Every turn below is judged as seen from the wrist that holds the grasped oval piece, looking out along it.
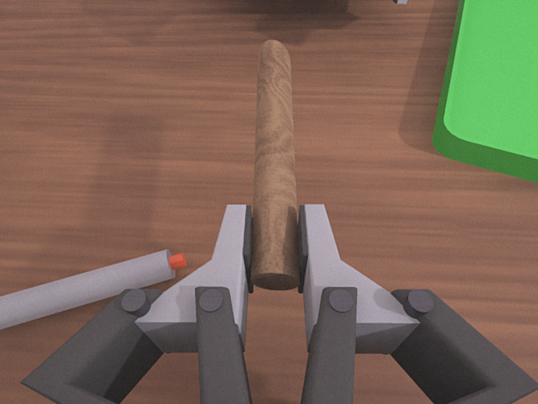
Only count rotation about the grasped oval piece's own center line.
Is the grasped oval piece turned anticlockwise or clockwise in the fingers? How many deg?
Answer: 13° anticlockwise
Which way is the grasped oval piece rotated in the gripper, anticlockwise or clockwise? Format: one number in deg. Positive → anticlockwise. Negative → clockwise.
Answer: 13
